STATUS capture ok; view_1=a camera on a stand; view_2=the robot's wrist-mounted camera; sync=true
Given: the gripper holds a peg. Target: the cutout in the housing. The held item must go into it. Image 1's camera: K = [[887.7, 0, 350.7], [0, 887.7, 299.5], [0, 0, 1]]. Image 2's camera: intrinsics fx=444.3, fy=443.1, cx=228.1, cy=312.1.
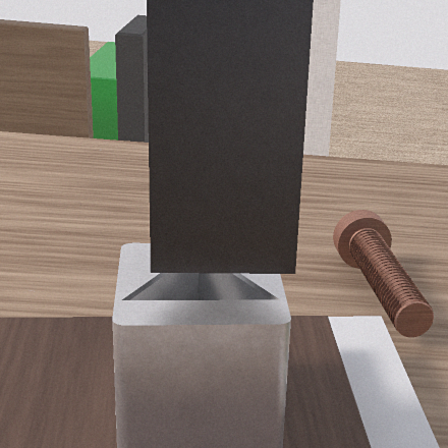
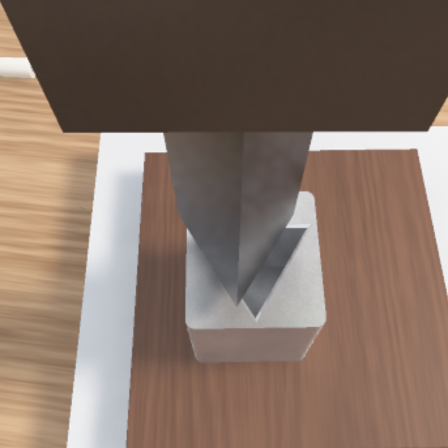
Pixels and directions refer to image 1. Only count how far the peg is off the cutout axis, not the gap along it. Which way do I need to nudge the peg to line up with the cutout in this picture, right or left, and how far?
Left, 5 mm

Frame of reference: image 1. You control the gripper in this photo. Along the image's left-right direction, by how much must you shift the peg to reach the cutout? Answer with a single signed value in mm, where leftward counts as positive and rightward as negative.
+5 mm
